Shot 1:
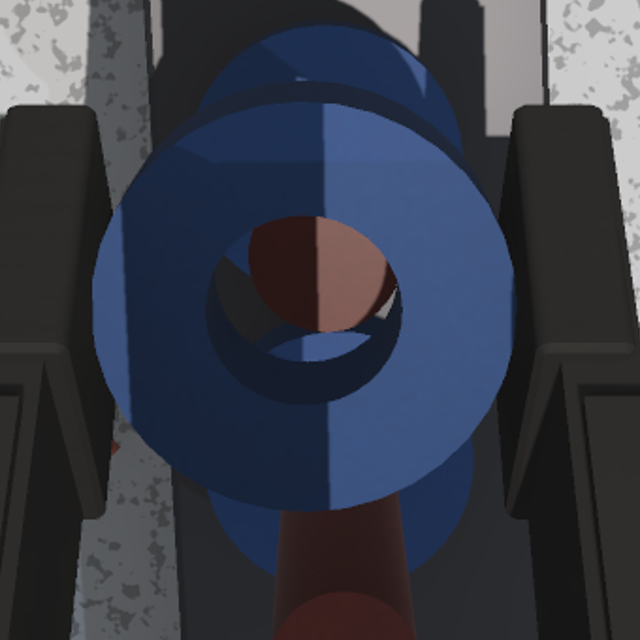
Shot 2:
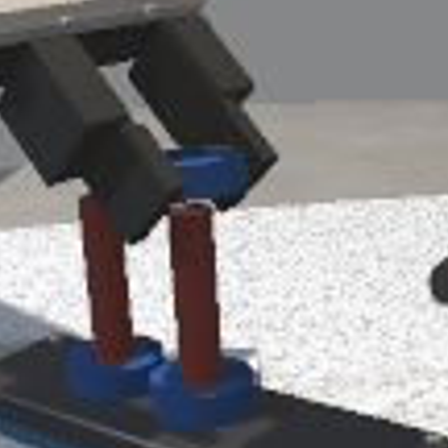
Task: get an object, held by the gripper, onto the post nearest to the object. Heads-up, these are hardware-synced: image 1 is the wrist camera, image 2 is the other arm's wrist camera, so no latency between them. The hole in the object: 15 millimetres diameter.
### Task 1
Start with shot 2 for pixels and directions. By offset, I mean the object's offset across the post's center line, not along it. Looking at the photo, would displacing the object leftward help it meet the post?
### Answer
Yes
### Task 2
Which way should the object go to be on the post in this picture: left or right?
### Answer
left
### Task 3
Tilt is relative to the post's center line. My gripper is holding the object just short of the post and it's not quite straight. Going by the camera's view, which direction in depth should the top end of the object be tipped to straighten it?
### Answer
Toward the camera
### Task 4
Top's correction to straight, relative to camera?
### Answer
3° toward the camera.
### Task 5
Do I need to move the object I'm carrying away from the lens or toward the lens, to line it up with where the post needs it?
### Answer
I need to move it toward the lens.
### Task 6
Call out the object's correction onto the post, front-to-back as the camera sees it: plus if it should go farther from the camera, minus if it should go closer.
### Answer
-1 mm
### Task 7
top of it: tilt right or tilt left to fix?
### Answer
right
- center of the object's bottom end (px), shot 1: (306,274)
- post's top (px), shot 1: (325,256)
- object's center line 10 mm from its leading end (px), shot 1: (303,311)
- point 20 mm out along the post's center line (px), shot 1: (325,314)
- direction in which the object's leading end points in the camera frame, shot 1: [0.01, -0.18, 0.98]
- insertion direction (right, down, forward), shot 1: [0.00, -0.12, 0.99]
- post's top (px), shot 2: (189,209)
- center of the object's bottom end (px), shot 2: (191,190)
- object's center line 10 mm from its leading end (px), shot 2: (187,156)
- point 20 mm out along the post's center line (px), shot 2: (184,140)
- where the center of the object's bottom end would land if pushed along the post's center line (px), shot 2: (192,207)
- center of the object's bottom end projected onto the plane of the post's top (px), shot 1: (306,261)
